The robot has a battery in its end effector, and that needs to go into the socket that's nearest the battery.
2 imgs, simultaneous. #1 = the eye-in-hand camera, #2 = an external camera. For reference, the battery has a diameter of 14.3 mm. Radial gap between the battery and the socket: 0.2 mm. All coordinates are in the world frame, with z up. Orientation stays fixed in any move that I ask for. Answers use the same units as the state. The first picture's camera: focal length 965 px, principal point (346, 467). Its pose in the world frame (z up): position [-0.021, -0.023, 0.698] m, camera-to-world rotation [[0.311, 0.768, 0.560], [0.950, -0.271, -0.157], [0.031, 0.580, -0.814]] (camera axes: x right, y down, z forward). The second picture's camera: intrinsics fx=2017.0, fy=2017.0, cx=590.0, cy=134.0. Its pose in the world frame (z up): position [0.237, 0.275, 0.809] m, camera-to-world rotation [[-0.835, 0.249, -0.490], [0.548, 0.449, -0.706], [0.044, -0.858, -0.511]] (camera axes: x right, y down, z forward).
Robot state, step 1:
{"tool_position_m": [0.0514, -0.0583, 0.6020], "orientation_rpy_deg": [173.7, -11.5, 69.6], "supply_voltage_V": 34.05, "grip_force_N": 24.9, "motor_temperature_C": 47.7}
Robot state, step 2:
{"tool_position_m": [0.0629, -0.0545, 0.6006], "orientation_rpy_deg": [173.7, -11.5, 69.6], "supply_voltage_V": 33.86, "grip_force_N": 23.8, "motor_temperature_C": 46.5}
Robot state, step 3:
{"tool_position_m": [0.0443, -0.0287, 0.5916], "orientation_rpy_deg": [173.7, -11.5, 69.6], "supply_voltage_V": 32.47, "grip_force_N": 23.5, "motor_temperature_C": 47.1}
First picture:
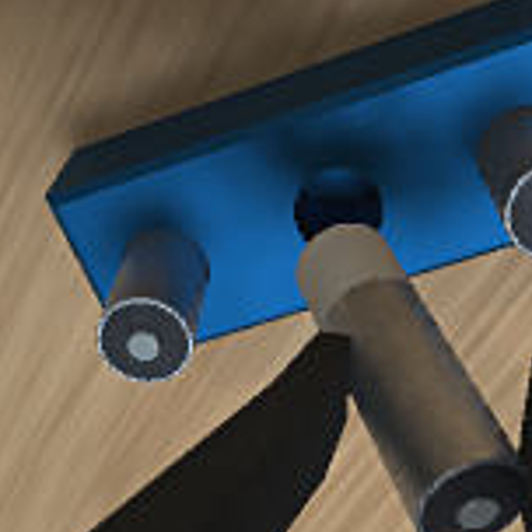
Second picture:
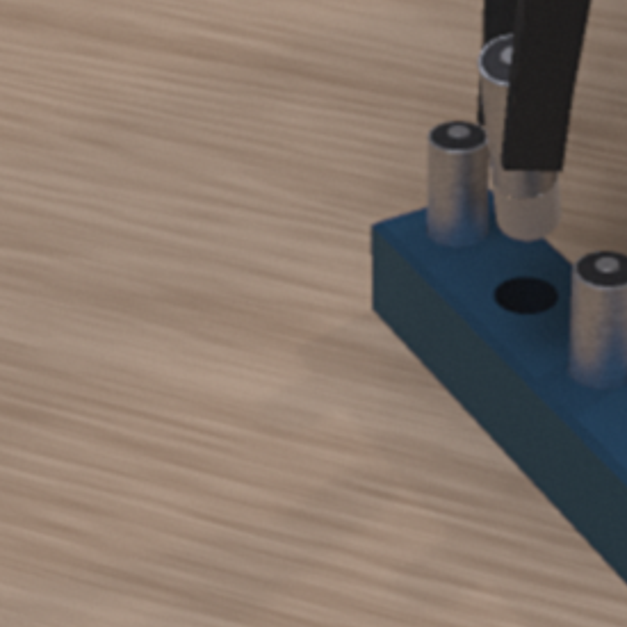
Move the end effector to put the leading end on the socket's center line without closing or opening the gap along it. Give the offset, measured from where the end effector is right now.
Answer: [0.0002, -0.0001, 0.0000]
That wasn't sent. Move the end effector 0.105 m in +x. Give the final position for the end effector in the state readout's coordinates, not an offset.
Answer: [0.1493, -0.0287, 0.5916]
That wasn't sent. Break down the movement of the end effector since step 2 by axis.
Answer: [-0.0186, 0.0258, -0.0090]
